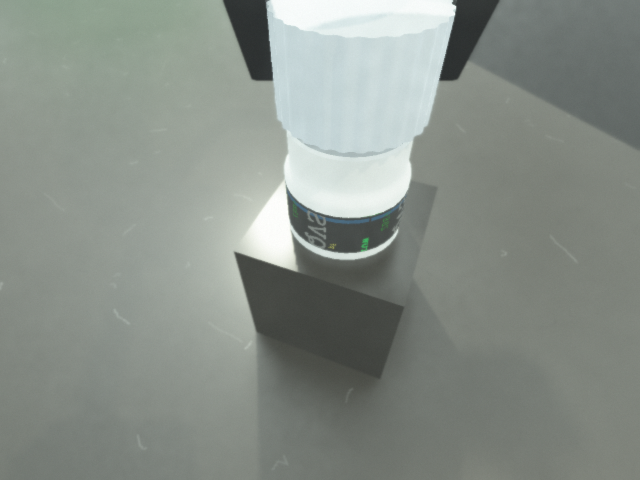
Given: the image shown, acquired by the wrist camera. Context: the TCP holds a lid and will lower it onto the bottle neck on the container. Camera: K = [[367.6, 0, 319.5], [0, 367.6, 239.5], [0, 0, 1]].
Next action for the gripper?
It's lined up and straight, so guide it straight on.
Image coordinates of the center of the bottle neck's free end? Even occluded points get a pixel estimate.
(350,119)
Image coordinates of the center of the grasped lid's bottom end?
(352,108)
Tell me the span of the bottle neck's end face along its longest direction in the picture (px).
124
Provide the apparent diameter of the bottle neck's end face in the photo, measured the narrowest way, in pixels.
67
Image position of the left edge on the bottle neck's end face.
(289,116)
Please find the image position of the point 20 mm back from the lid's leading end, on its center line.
(357,43)
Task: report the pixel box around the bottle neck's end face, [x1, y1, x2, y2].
[288, 90, 412, 157]
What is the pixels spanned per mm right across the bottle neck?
3.0
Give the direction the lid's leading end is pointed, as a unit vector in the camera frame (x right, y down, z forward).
[0.00, 0.66, 0.75]
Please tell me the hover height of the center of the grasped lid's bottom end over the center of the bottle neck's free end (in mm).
4
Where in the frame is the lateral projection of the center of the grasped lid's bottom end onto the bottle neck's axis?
(351,108)
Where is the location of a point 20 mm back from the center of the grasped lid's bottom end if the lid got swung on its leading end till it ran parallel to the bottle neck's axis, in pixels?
(357,43)
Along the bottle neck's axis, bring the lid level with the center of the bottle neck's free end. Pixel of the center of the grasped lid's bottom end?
(351,119)
